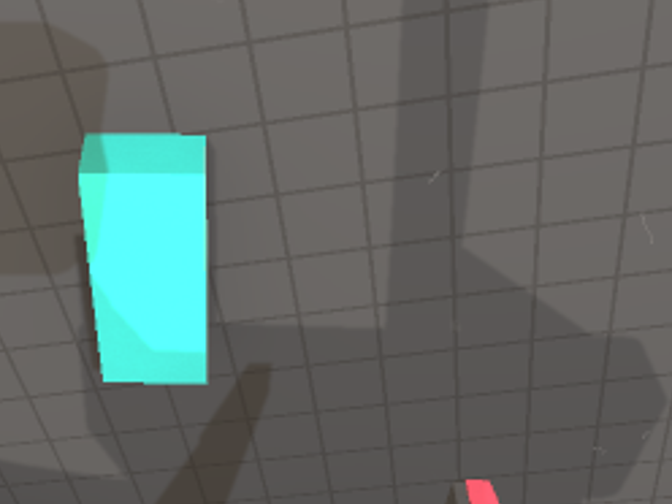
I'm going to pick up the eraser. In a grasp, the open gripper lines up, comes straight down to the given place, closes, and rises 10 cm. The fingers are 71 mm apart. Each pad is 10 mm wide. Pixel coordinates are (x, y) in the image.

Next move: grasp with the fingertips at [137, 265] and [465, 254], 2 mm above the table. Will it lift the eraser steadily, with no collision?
No.
